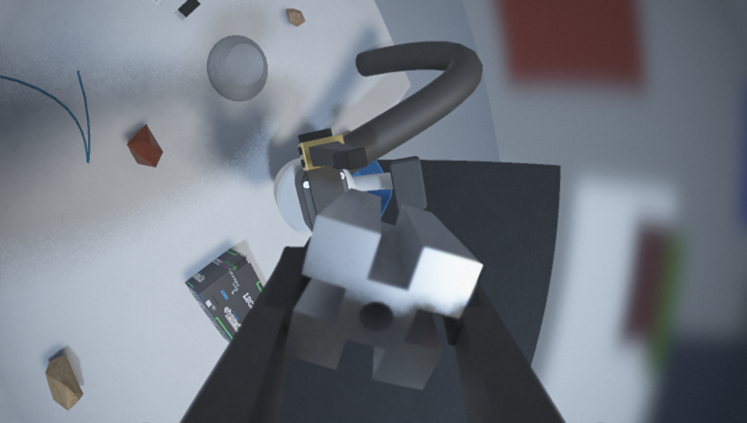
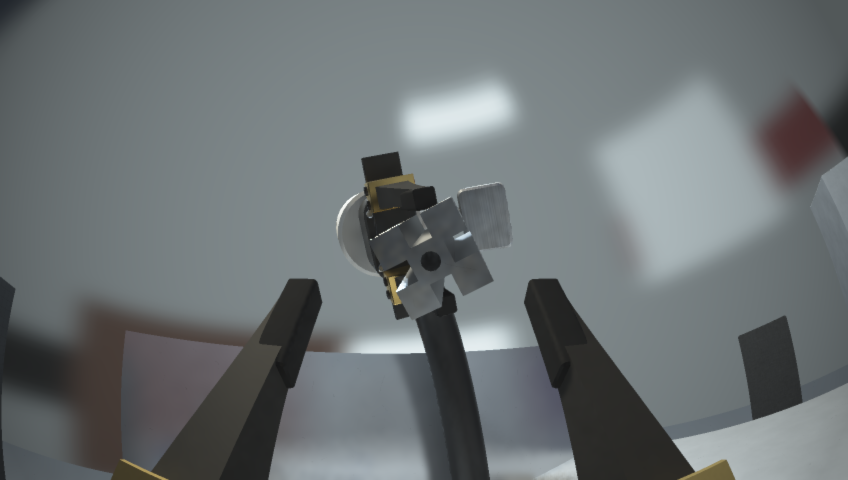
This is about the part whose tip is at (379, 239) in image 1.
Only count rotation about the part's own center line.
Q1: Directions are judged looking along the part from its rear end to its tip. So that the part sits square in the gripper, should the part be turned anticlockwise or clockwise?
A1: Anticlockwise
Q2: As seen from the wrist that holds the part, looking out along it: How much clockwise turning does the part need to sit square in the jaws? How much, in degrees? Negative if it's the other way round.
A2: -17
